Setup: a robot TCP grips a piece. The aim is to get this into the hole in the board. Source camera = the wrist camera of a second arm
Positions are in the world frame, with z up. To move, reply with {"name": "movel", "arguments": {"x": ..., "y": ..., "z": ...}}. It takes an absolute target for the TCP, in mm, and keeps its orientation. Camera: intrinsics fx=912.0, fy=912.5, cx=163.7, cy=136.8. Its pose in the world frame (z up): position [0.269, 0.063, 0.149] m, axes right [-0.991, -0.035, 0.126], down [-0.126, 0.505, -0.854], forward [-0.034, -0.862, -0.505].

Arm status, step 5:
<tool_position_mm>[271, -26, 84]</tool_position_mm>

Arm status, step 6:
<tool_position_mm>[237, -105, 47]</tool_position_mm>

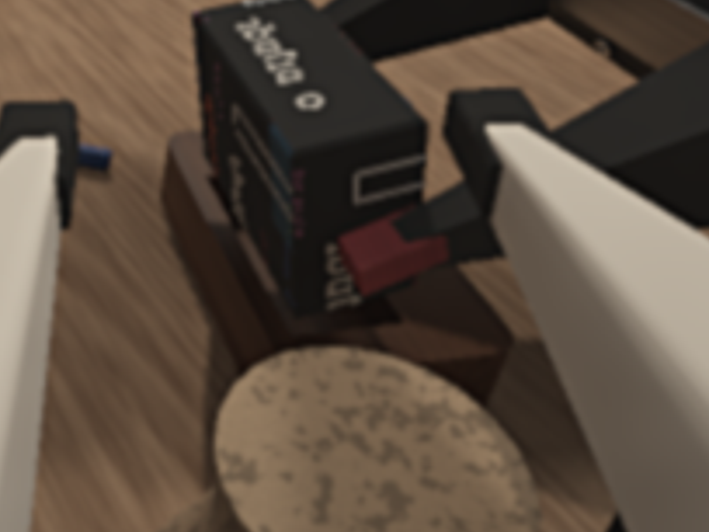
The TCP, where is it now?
[237, -105, 47]
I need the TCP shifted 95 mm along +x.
{"name": "movel", "arguments": {"x": 332, "y": -105, "z": 47}}
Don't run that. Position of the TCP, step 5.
[271, -26, 84]
